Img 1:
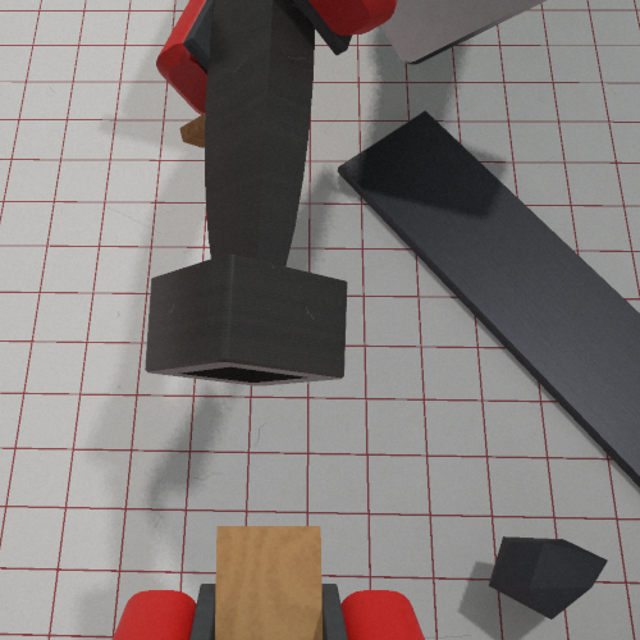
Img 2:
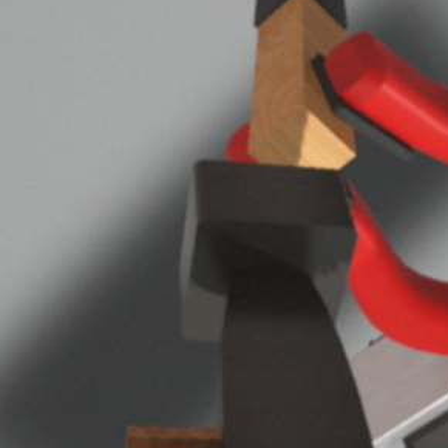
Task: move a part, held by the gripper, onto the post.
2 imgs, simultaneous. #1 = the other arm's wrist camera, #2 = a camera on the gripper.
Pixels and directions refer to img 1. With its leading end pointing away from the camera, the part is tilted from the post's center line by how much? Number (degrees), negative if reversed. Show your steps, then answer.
Leading end at (242, 375)
30 mm back along its center line: (255, 131)
If it were straight, that would be at (244, 145)
The difference has a component of 15.3 px nearer to the camera
At about 4.15 px/mm, that's 15.3 / 4.15 = 3.7 mm
Its rear end leans asin(3.7 / 30) = 7° that way, so its leading end points further from the camera
So: 7
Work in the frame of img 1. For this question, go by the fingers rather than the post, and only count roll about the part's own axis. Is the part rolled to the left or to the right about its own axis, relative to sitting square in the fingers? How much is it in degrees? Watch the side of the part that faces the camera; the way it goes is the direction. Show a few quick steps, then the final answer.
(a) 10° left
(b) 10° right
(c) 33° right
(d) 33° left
Across its leading end, its midline runs from (178, 367) to (300, 383)
Square in the fingers, that would run from (186, 366) to (292, 383)
So it's rolled about 10° to the left
So: a
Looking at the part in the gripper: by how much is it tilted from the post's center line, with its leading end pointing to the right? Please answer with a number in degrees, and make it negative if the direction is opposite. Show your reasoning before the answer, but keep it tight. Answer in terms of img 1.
Leading end at (242, 375)
30 mm back along its center line: (255, 131)
If it were straight, that would be at (244, 145)
The difference has a component of 10.8 px to the right
At about 8.04 px/mm, that's 10.8 / 8.04 = 1.3 mm
Its rear end leans asin(1.3 / 30) = 2° that way, so its leading end points to the left
So: -2
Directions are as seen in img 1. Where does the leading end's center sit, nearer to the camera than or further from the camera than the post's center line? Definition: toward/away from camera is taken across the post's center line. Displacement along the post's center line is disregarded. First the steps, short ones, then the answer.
Img 1: leading end at (242, 375), post at (268, 528)
Img 2: leading end at (258, 222), post at (302, 154)
Let g be the gap along the axis, d the offset away from img 1's camera, and s the offset to the right in img 1
s ≈ -2.9 mm
In img 1 it looks 17.5 mm out along the axis: 1.0 g - 0.05 d = 17.5
In img 2 it looks -5.2 mm across the axis (right is positive): -0.69 d + 0.72 s = -5.2
Solving: g = 17.7 mm, d = 4.5 mm
So: further
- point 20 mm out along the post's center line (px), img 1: (268, 346)
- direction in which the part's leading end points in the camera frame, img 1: [-0.05, 0.99, -0.15]
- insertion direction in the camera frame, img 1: [0.00, 0.96, -0.27]
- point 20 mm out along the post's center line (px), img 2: (302, 241)
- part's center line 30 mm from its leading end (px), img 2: (286, 416)
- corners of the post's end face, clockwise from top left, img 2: (248, 152), (303, 106), (355, 155), (300, 198)
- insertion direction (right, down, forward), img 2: [-0.01, -0.54, 0.84]
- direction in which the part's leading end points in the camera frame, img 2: [-0.13, -0.59, 0.80]
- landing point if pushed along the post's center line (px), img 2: (263, 146)
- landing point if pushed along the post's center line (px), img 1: (241, 531)
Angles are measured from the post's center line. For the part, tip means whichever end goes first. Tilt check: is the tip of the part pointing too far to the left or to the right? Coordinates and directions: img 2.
left
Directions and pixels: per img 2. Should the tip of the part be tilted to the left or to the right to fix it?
The tip should be tilted to the right.
